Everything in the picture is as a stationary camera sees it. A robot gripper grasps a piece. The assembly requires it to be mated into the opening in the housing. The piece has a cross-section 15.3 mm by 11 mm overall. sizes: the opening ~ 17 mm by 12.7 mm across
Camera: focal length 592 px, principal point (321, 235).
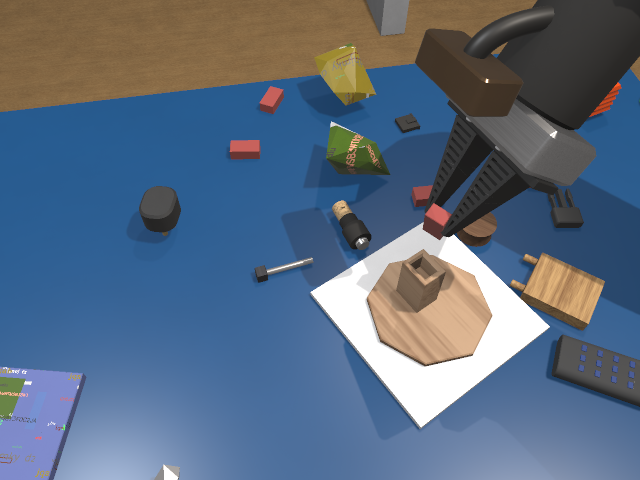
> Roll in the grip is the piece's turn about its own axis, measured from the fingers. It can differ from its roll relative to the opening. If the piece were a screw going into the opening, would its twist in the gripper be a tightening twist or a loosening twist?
It would be a loosening twist of 26 degrees.
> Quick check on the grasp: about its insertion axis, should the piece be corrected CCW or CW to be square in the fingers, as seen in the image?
CW
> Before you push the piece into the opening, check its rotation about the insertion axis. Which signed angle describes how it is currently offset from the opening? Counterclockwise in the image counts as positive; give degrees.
+16°
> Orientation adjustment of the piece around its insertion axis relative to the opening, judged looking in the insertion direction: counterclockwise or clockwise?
clockwise
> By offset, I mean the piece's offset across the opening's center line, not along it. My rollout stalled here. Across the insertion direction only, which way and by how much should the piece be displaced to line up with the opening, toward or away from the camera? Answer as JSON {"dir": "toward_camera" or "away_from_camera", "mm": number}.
{"dir": "toward_camera", "mm": 15}
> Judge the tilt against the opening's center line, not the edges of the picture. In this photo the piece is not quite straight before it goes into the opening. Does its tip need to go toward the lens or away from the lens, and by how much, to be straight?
Toward the lens, 16°
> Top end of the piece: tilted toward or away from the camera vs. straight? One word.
toward
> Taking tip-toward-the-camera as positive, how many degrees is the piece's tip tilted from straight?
-16 degrees
